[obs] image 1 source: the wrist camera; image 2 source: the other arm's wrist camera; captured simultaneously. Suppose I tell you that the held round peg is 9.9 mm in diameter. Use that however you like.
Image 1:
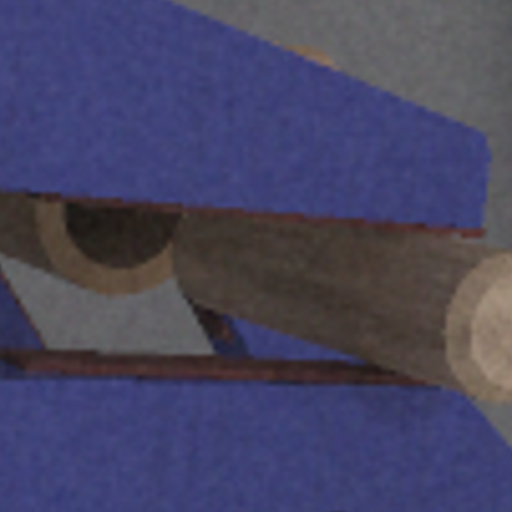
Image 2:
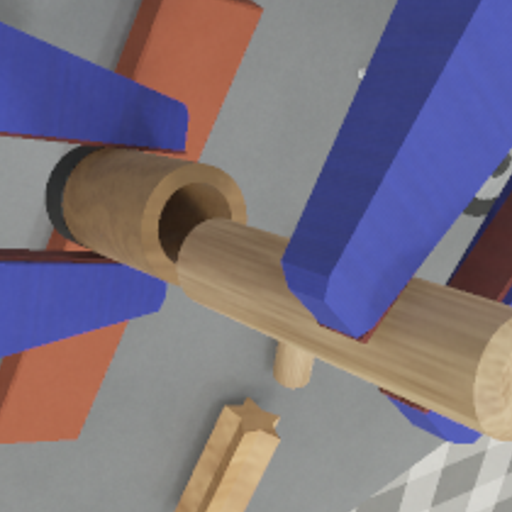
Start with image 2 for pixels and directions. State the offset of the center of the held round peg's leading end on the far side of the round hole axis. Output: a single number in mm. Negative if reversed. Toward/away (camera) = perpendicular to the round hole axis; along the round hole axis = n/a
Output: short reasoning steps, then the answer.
Image 2: leading end at (208, 259), round hole at (195, 225)
Image 1: leading end at (220, 248), round hole at (124, 205)
Let g be the gap along the axis, d the offset away from image 2's camera, and s the offset downward in image 2
s ≈ 3.3 mm
In image 2 it looks 2.5 mm out along the axis: 0.55 g + 0.83 d - 0.02 s = 2.5
In image 1 it looks 8.5 mm out along the axis: 0.4 g - 0.53 d + 0.75 s = 8.5
Solving: g = 10.2 mm, d = -3.7 mm
Answer: -3.7
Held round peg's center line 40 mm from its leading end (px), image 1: (486, 321)
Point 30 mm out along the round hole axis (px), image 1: (284, 254)
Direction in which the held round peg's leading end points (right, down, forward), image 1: [-0.57, -0.11, 0.81]
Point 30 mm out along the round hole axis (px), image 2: (358, 274)
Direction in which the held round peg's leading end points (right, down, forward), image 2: [-0.54, -0.11, 0.84]
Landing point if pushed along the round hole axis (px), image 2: (163, 243)
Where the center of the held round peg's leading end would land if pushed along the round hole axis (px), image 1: (170, 232)
